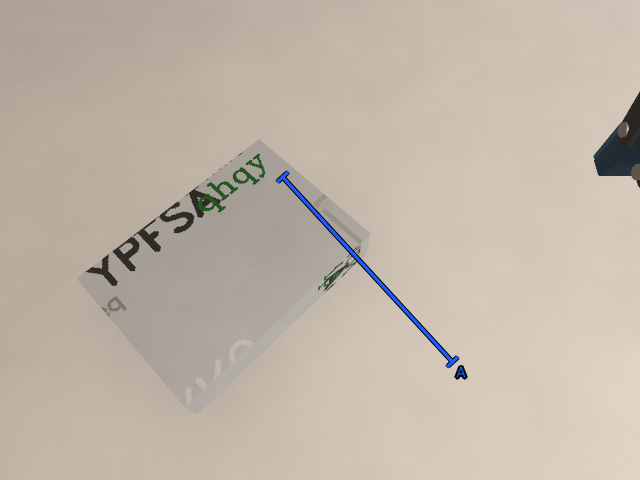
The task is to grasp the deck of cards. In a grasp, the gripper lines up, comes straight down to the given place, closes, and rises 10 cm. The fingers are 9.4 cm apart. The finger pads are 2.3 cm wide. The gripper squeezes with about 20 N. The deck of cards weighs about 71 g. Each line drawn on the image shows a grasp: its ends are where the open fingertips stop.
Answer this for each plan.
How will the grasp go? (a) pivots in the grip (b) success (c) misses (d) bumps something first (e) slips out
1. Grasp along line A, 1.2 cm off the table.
d
